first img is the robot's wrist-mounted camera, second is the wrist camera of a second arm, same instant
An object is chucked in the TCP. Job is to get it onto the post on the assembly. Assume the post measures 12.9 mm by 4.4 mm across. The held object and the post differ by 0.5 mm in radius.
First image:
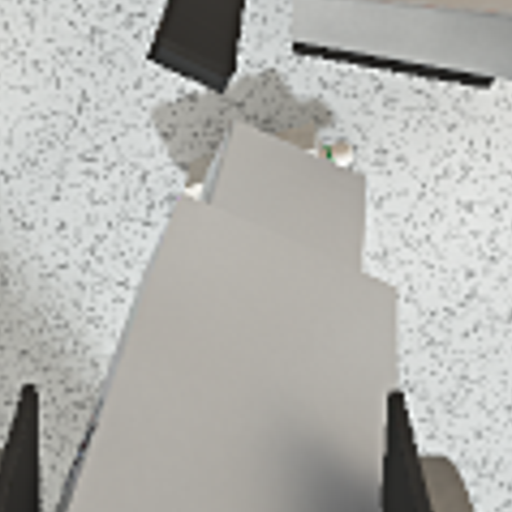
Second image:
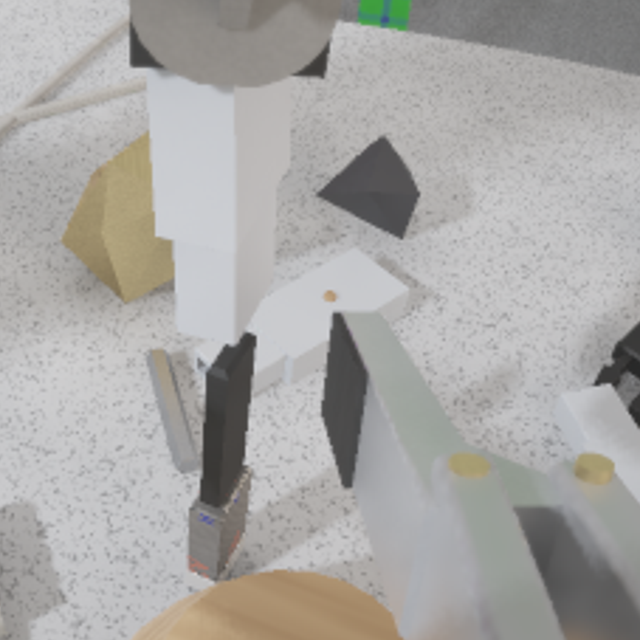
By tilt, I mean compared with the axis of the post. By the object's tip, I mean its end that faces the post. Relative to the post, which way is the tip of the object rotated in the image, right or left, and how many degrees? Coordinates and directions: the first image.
Right, 5 degrees

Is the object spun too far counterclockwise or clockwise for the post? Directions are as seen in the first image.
Counterclockwise

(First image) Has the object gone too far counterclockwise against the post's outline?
Yes

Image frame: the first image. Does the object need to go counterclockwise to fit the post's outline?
No

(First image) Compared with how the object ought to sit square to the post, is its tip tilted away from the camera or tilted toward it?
Toward it

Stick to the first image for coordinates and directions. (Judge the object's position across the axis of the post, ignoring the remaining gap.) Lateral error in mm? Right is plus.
15 mm

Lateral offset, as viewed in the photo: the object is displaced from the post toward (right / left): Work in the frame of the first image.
Right

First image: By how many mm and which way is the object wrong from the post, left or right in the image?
15 mm right
